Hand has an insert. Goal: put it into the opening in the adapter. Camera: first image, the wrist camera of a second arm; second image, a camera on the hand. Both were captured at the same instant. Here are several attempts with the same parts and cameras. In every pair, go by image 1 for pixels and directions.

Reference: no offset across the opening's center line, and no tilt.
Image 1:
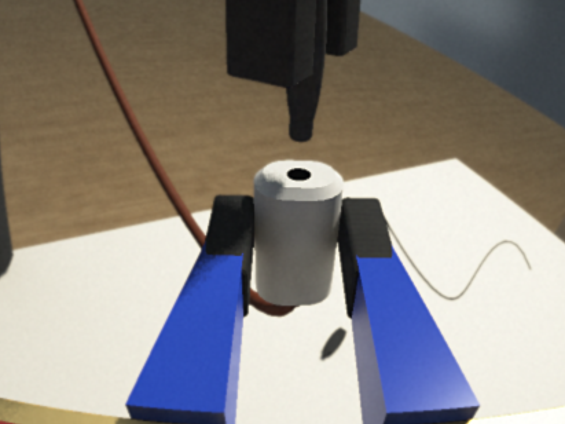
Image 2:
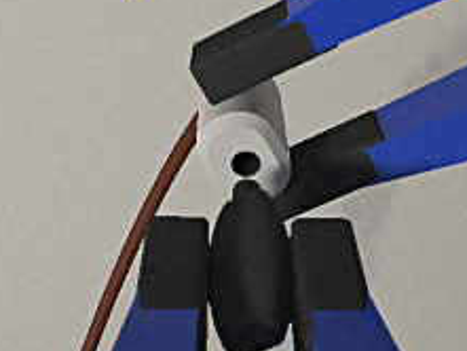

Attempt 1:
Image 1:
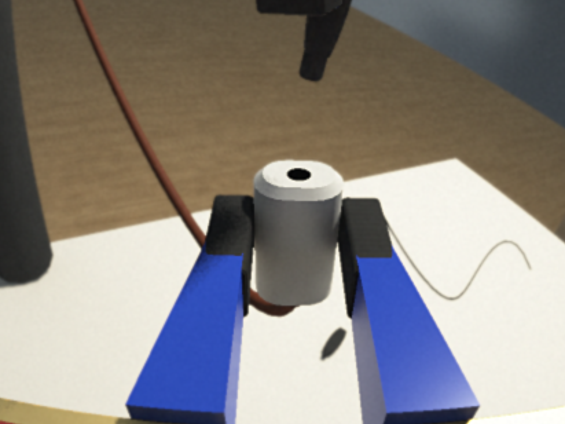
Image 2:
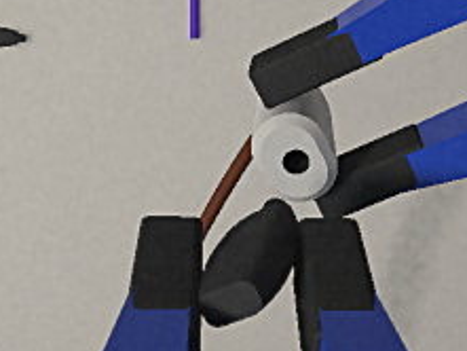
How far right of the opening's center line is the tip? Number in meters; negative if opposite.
+0.0014

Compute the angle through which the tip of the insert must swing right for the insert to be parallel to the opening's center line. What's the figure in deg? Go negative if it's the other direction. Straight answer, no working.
+11

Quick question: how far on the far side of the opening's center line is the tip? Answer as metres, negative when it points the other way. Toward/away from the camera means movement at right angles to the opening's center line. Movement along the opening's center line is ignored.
+0.0032
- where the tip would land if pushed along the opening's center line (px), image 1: (305, 167)

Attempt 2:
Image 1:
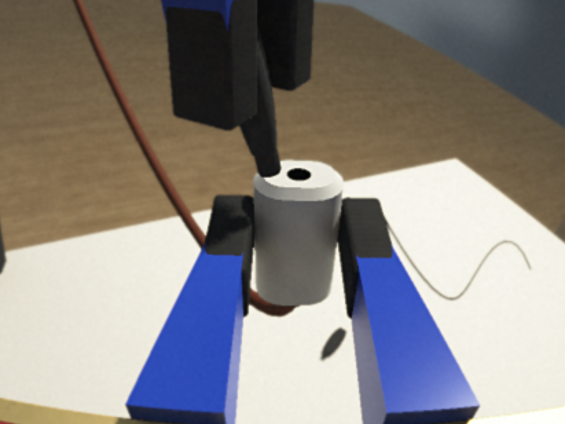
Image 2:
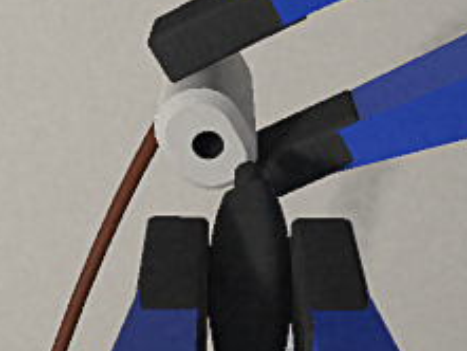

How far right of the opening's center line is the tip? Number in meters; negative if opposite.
-0.0064

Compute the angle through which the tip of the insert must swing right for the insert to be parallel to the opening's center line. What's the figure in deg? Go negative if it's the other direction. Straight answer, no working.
-13

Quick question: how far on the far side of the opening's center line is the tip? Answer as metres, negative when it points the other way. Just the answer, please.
-0.0049
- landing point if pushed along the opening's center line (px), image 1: (270, 185)

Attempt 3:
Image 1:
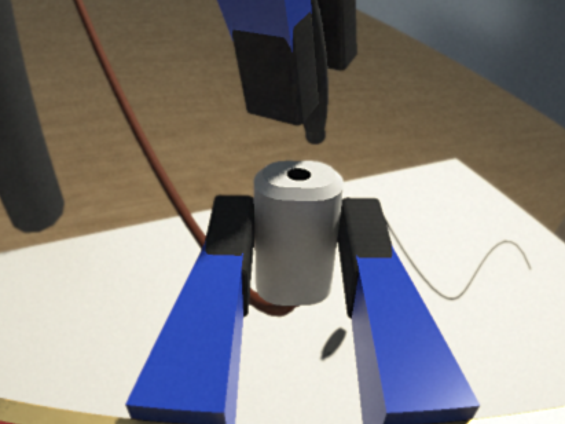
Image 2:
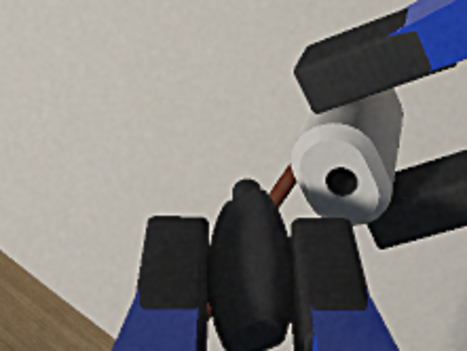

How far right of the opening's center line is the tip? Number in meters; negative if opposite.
+0.0036

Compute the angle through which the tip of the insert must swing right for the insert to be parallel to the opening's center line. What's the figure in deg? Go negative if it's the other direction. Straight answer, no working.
-7

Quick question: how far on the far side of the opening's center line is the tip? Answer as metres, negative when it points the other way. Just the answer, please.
+0.0170
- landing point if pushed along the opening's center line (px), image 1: (315, 141)

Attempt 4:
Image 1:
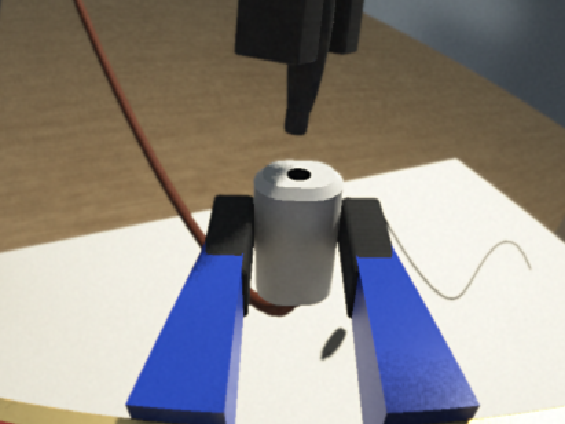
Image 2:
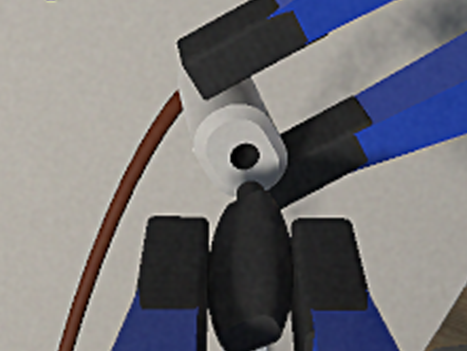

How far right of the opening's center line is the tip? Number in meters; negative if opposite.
-0.0013

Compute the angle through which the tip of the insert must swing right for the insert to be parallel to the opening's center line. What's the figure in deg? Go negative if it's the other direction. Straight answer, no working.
+6

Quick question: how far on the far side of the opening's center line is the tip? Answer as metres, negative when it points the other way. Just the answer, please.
+0.0014
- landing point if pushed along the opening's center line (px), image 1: (293, 171)
